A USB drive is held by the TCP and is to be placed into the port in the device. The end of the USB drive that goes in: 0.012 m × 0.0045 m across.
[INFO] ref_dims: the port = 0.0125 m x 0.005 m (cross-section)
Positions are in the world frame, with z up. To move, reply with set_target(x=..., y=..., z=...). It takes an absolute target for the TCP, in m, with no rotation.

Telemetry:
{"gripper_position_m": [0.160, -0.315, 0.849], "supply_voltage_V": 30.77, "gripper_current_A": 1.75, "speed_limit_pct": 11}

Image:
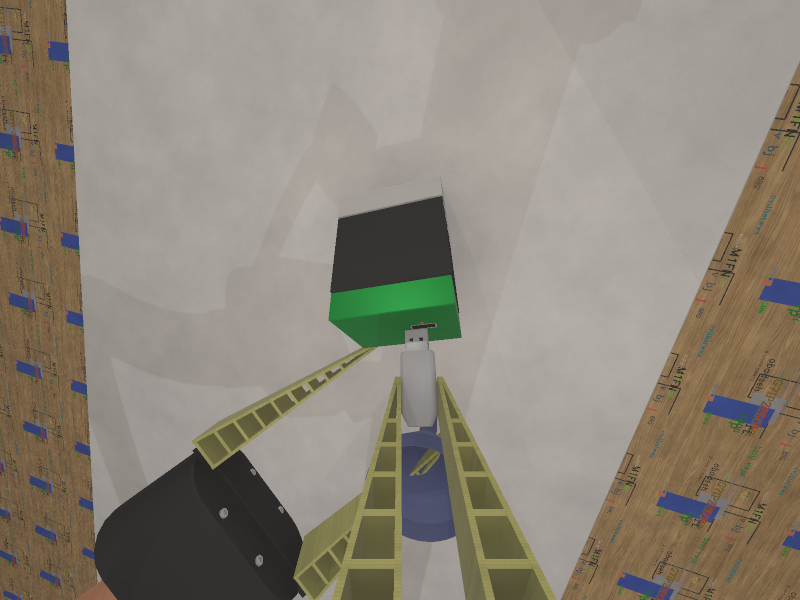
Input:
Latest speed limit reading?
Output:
11%

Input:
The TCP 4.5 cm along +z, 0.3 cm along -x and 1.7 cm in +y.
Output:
set_target(x=0.157, y=-0.298, z=0.894)
